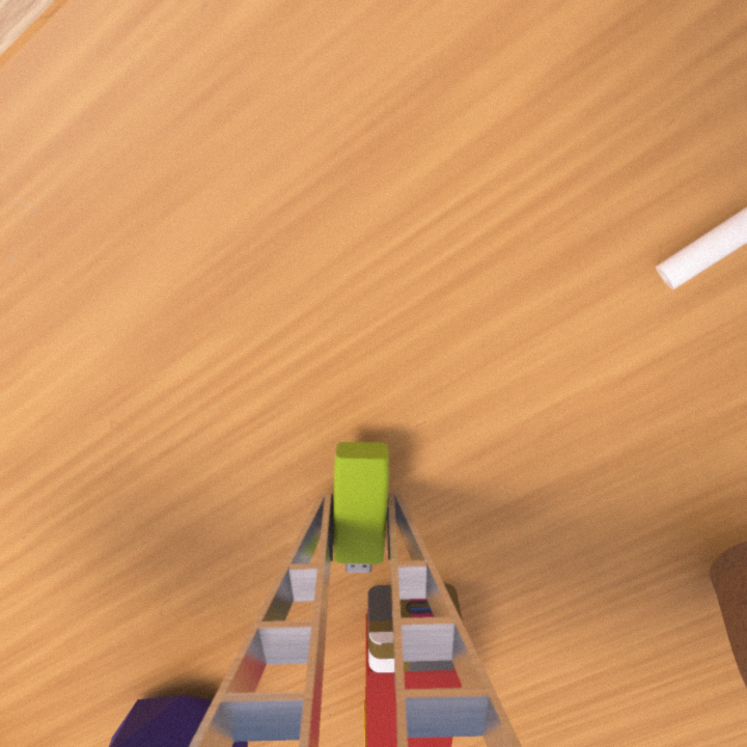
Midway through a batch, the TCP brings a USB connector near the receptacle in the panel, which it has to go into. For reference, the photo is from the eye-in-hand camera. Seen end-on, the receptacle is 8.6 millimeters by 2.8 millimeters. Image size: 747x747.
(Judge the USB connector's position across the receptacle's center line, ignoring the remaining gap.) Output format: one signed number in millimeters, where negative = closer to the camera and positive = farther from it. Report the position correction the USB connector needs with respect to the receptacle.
4.0
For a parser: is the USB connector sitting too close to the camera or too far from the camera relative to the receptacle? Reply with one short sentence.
It is too close to the camera.
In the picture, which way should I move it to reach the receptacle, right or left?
right
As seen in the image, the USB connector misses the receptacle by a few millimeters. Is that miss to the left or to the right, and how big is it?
To the left, 20.9 mm
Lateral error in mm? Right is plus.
-20.9 mm
